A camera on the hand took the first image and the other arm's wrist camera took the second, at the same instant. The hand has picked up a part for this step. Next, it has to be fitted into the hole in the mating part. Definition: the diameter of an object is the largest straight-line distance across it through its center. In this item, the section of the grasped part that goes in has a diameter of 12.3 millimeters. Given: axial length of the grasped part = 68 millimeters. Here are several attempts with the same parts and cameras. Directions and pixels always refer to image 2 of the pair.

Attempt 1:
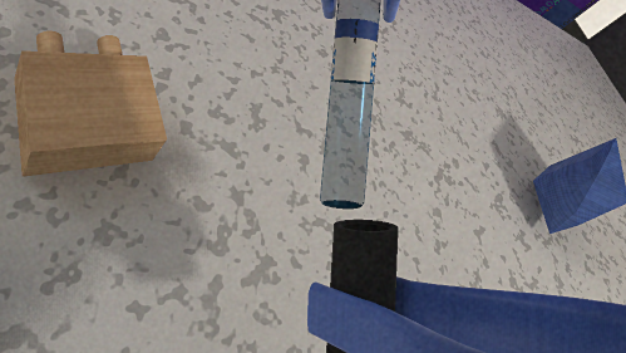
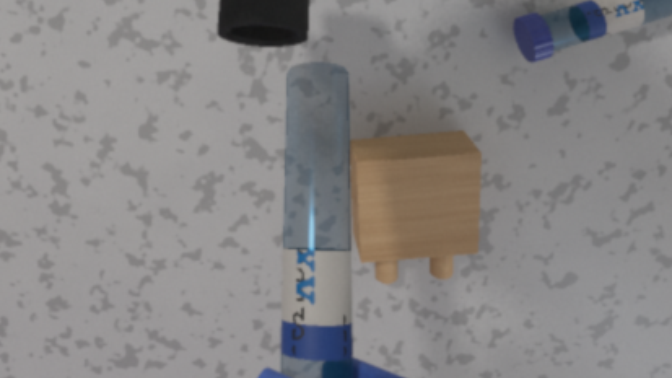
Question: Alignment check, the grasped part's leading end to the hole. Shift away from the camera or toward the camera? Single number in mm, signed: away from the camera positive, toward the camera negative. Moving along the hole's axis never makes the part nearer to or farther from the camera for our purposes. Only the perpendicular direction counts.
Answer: 1.3

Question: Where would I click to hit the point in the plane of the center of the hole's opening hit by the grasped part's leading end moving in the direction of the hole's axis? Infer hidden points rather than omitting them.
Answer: (318, 36)

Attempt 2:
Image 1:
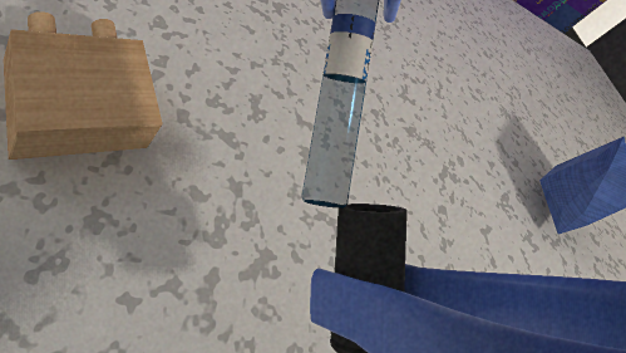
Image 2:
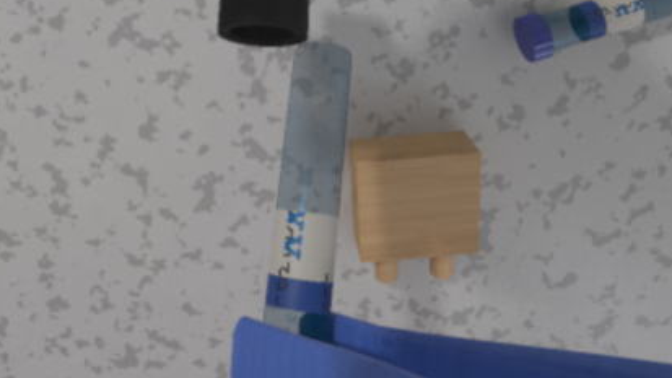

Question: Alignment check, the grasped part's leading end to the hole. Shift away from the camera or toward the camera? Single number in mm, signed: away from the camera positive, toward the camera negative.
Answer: -5.6

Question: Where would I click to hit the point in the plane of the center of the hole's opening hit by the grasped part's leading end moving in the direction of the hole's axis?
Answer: (323, 45)

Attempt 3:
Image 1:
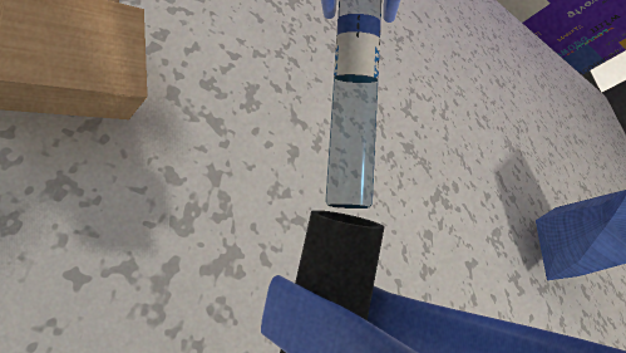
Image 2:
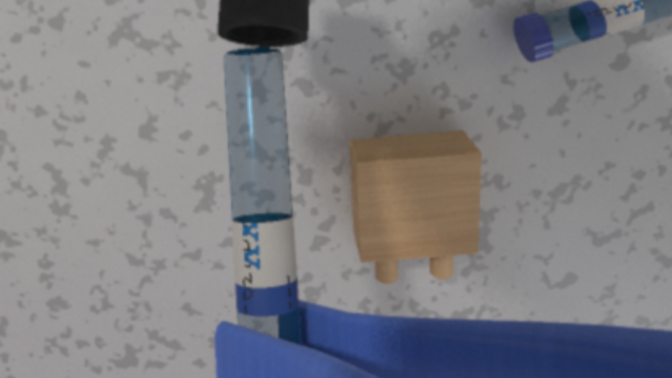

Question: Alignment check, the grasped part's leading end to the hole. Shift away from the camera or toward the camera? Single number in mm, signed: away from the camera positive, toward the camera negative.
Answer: -2.8

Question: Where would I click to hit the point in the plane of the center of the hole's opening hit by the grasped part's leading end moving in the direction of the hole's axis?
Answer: (253, 38)
